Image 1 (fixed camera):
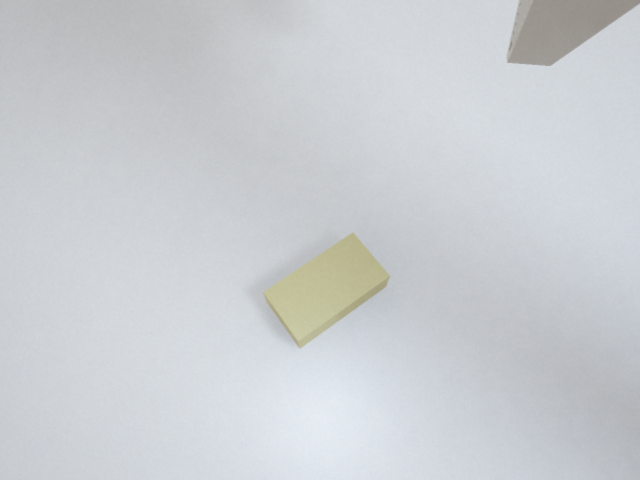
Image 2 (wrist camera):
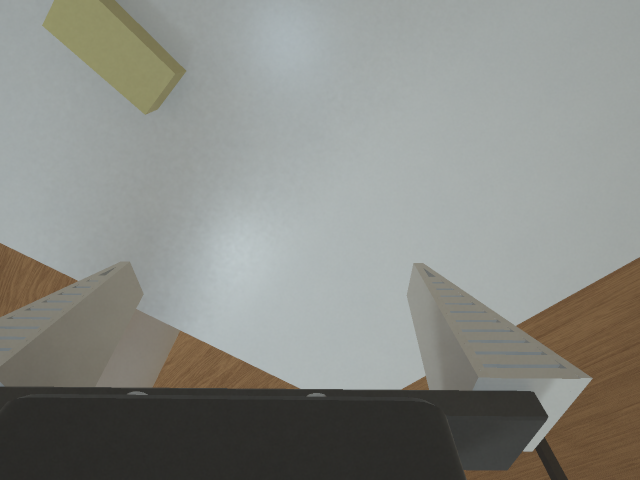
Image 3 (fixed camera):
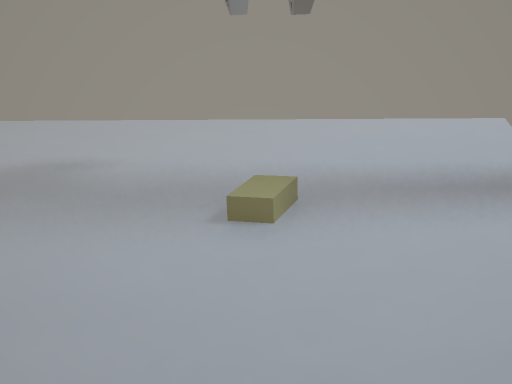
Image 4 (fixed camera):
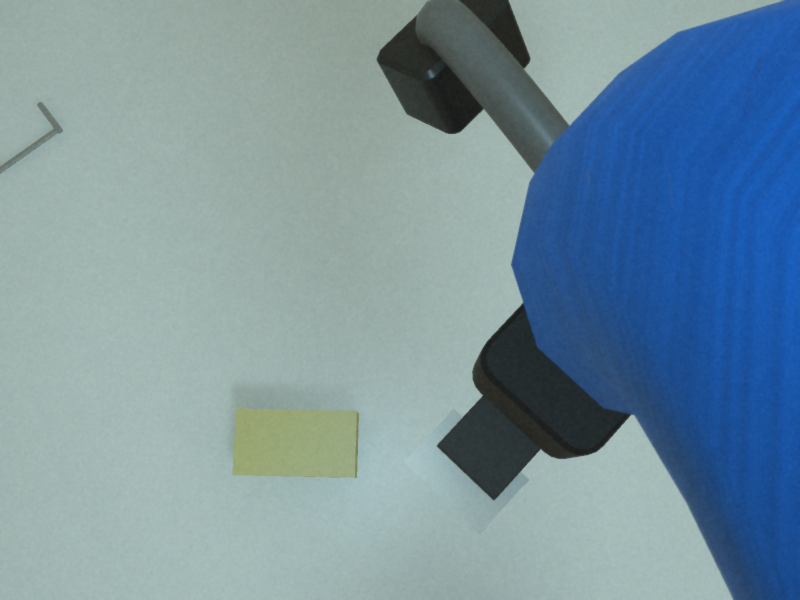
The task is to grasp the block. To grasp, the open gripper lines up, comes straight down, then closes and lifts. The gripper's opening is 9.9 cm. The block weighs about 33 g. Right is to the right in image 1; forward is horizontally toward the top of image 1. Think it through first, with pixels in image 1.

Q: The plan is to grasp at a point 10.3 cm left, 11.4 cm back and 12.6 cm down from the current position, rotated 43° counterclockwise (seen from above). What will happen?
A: Open fingertips: [233, 258] and [337, 400]
Their height above the table: 0.8 cm
Way in: clear.
The fingers overlap it by 0.9 cm from their tips.
Width at the pads: 3.2 cm
Once gripped, the pads press on it head-on.
Weight: about 33 g
Center of mass: [326, 289], 2.9 cm horizontally from the middle of where it's gripped
The pads can hold that.
Answer: It's held firmly, and lifts cleanly.
